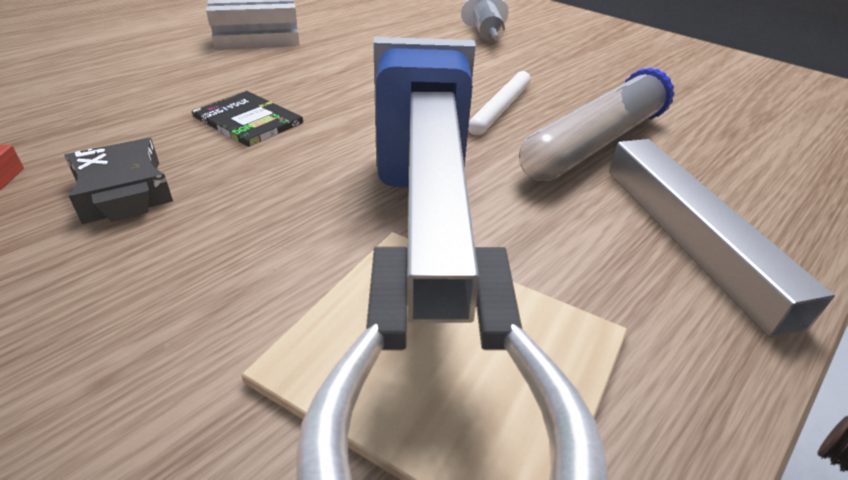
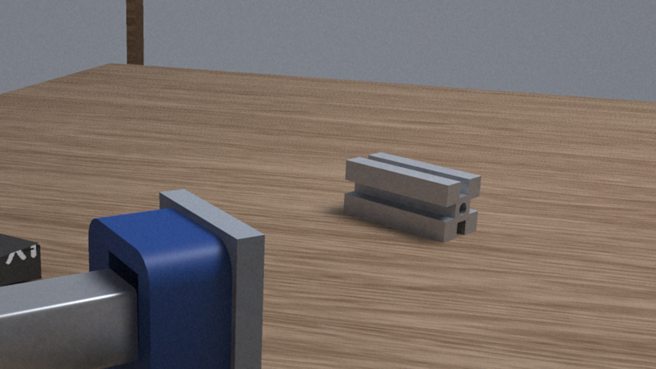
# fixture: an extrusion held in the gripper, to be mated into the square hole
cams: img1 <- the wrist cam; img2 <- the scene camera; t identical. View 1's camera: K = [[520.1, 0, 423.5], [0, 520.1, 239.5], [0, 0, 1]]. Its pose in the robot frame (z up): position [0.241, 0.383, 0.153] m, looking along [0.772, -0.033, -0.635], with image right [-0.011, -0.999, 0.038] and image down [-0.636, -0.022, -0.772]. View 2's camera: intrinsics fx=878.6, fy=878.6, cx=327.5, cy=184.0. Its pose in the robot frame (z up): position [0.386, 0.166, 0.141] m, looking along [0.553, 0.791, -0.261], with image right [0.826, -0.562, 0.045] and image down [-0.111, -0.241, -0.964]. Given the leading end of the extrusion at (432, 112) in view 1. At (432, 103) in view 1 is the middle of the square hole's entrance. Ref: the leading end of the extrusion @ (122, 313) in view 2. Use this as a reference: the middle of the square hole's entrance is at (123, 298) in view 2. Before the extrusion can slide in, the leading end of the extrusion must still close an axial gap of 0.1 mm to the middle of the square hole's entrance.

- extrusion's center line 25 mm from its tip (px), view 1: (433, 138)
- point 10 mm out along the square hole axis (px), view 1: (433, 113)
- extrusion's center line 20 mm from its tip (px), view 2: (47, 328)
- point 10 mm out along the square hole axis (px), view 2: (86, 305)
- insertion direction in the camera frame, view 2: [0.83, -0.11, 0.55]
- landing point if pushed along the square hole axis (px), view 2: (123, 313)
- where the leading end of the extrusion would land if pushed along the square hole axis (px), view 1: (432, 112)

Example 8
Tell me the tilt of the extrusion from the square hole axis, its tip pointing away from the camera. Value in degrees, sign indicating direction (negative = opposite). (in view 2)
0

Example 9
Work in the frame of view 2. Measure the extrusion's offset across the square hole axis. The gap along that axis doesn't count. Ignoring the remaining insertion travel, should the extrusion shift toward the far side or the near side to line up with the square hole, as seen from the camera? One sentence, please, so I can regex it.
It should shift toward the near side.

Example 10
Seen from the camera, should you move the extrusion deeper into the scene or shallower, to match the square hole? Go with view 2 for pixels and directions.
Shallower

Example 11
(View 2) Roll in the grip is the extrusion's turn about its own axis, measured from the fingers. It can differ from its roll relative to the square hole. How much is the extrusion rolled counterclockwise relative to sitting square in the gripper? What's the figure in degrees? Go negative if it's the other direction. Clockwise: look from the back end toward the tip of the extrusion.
0
